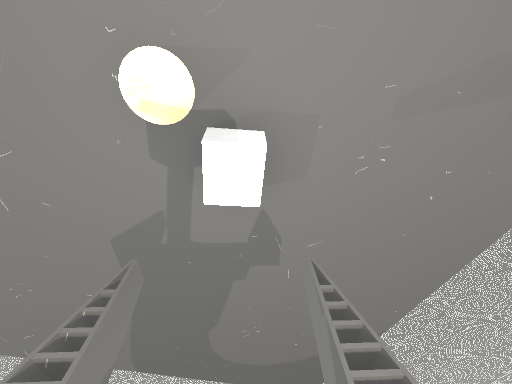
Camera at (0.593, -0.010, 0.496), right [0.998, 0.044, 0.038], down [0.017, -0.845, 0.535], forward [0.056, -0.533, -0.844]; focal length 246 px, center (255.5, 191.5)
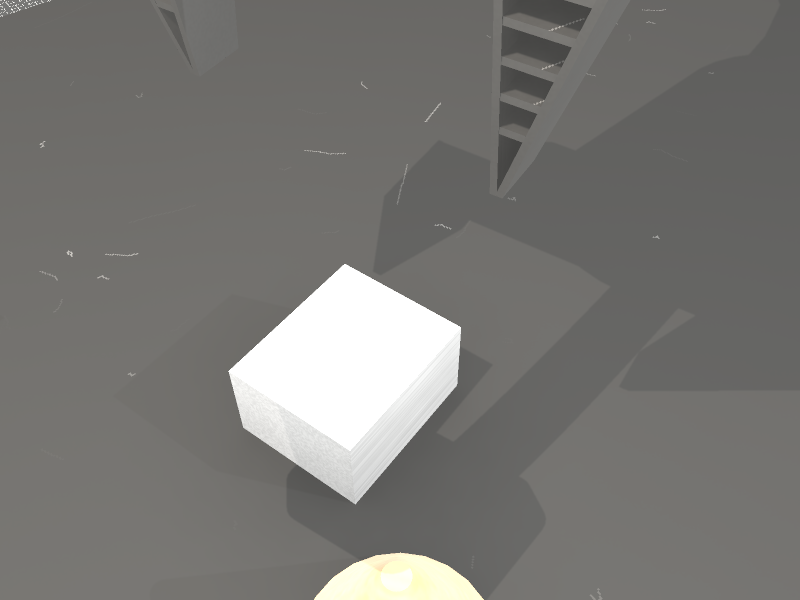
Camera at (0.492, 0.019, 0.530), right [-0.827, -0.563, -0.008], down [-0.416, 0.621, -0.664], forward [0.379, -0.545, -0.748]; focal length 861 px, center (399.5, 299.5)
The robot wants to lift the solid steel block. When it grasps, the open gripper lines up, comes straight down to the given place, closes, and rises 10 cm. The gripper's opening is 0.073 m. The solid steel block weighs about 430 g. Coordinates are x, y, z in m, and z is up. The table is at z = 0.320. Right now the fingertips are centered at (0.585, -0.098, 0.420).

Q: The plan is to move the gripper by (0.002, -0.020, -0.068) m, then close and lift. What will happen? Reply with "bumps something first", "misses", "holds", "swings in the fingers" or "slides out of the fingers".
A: misses

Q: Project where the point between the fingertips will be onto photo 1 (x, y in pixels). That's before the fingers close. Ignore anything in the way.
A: (233, 212)

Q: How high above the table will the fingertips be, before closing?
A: 0.032 m

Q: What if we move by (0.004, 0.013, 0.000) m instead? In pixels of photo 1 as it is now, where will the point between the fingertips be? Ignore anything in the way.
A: (232, 247)

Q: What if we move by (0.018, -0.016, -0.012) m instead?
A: (260, 270)

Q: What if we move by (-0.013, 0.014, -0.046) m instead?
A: (206, 187)

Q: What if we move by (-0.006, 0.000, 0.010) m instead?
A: (207, 288)

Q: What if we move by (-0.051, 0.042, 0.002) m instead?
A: (68, 190)

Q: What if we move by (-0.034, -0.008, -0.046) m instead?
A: (174, 217)

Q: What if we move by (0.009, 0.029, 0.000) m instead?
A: (246, 217)

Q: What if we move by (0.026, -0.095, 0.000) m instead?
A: (266, 366)
